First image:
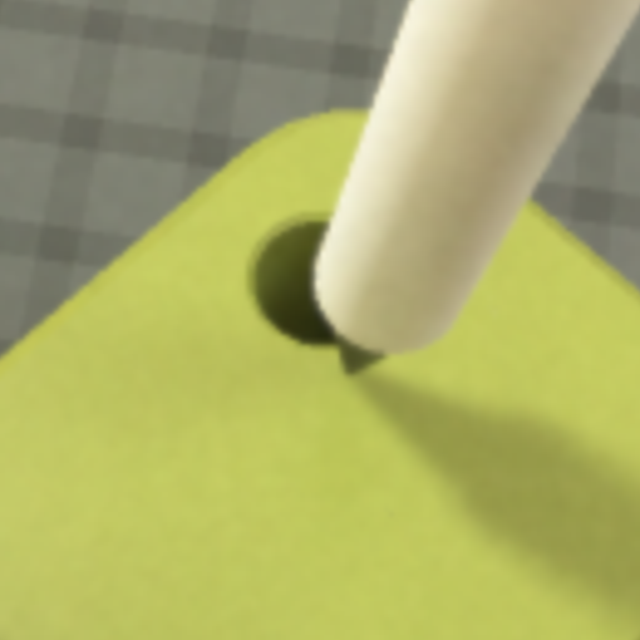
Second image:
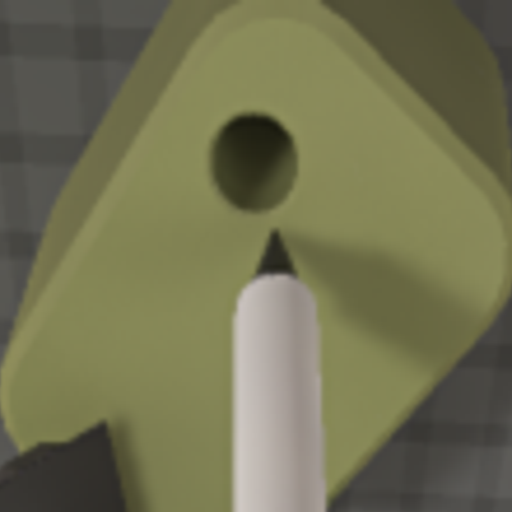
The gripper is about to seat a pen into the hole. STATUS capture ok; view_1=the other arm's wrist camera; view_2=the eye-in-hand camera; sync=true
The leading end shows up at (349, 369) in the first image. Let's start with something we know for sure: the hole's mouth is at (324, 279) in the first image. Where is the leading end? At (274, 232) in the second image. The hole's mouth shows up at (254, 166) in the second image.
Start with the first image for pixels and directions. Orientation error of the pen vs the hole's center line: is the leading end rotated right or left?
Left
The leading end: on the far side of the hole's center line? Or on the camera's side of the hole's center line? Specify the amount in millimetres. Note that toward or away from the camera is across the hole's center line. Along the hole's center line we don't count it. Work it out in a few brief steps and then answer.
The first image: leading end at (349, 369), hole at (324, 279)
The second image: leading end at (274, 232), hole at (254, 166)
Let g be the gap along the axis, d the offset away from the first image's camera, and s the offset to the right in the first image
s ≈ 2.9 mm
In the first image it looks -5.7 mm out along the axis: 0.45 g + 0.89 d - 0.02 s = -5.7
In the second image it looks 5.9 mm out along the axis: 0.36 g - 0.93 d - 0.07 s = 5.9
Solving: g = 0.2 mm, d = -6.5 mm
Answer: 6.5 mm to the camera's side
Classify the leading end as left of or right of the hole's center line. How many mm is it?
2.9 mm right
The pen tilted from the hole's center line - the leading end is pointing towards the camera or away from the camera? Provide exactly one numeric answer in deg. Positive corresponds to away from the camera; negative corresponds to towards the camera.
5
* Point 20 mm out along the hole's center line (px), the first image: (351, 133)
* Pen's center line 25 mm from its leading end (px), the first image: (414, 230)
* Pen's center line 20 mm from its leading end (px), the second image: (276, 333)
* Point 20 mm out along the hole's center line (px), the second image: (243, 248)
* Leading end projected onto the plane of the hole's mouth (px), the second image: (275, 231)
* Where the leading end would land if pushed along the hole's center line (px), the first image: (349, 370)
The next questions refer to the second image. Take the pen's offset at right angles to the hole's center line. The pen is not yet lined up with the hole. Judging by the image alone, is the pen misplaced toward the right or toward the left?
Toward the right
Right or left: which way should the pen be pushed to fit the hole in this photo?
It should be pushed to the left.
